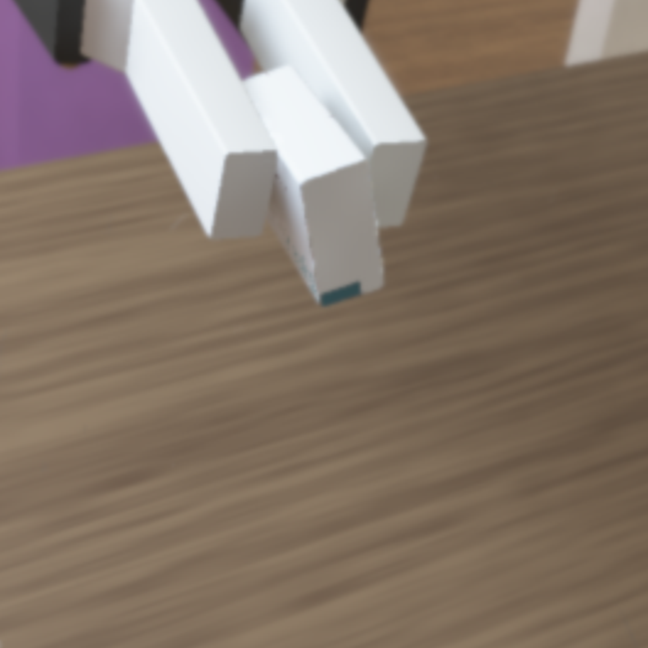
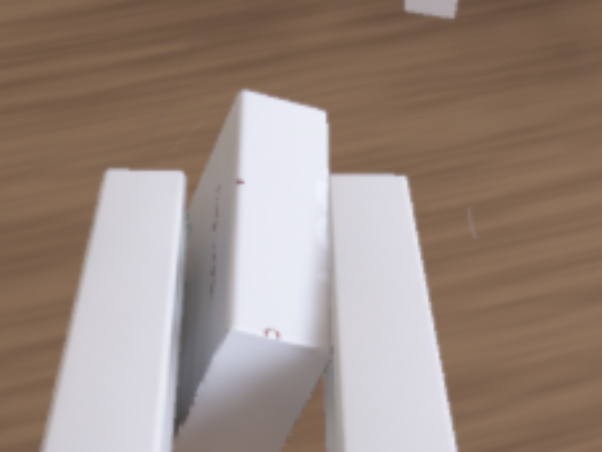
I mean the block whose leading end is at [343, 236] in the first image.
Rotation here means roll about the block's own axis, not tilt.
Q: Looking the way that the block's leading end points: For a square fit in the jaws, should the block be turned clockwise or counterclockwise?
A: counterclockwise
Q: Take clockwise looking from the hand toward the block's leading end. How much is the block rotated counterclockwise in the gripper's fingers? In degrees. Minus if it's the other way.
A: -17
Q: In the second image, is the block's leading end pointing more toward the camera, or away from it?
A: away
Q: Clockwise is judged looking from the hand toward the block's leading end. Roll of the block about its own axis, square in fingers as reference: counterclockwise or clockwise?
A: clockwise
